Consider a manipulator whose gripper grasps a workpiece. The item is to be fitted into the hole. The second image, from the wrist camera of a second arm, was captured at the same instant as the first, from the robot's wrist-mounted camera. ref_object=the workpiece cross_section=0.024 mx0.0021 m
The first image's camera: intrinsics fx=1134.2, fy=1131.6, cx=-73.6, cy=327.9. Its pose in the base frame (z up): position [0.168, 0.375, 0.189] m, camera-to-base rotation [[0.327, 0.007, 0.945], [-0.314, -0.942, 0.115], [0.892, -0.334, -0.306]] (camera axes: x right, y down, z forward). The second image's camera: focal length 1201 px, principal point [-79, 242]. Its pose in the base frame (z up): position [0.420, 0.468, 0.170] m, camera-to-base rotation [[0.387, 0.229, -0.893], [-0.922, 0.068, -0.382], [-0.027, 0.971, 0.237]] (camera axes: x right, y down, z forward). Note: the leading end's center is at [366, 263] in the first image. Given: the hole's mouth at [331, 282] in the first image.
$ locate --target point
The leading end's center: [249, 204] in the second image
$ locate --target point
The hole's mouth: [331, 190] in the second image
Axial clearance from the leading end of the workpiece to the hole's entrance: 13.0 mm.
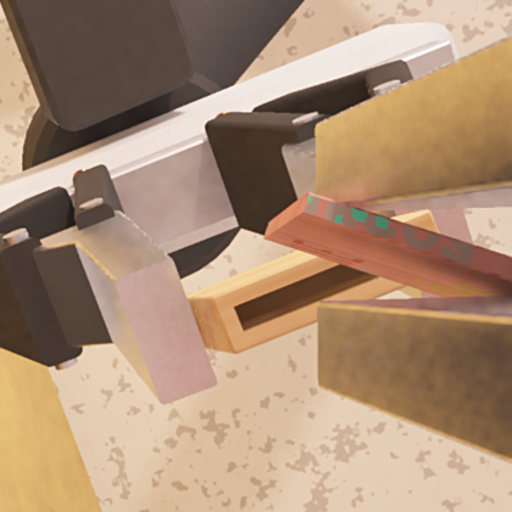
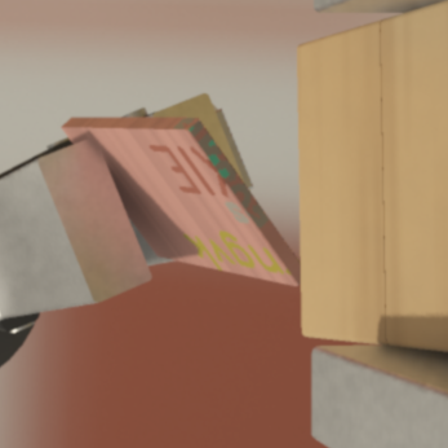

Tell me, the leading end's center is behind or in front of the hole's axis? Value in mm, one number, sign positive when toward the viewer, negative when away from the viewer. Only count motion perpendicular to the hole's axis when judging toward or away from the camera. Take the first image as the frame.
-0.3
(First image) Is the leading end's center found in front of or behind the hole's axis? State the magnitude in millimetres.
0.3 mm behind
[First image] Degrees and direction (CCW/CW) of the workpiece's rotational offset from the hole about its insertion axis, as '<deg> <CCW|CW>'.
41 CW
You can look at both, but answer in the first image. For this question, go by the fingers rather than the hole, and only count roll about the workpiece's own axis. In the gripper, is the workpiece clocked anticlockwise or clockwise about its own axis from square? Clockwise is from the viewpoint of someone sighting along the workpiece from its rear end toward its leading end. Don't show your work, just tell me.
clockwise
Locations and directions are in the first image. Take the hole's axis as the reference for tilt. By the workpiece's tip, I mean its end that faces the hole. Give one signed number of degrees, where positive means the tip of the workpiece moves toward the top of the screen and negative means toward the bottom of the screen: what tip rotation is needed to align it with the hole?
2
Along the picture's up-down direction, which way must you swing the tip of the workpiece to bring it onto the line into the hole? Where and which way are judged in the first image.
Upward
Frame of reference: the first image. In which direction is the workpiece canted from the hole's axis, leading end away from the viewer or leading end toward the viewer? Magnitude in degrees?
7° away
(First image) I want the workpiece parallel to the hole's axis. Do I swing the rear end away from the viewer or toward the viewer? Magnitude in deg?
7° away
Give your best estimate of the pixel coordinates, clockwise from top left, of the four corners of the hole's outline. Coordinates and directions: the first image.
[233, 306], [420, 231], [430, 257], [243, 332]
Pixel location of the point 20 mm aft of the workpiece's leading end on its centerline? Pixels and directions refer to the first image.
[405, 252]
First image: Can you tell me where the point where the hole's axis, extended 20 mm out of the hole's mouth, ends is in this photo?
[385, 278]
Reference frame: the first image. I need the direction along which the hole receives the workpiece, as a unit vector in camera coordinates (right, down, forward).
[0.06, -0.02, 1.00]
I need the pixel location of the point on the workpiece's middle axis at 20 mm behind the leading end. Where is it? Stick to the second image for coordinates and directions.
[159, 193]
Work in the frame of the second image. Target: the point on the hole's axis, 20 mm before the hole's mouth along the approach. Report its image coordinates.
[232, 199]
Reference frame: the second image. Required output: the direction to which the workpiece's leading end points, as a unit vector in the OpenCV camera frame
[0.33, 0.10, -0.94]
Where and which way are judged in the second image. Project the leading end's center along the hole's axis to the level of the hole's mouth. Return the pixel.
[316, 198]
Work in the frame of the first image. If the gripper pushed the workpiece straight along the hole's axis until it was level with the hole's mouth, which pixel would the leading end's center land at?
[332, 266]
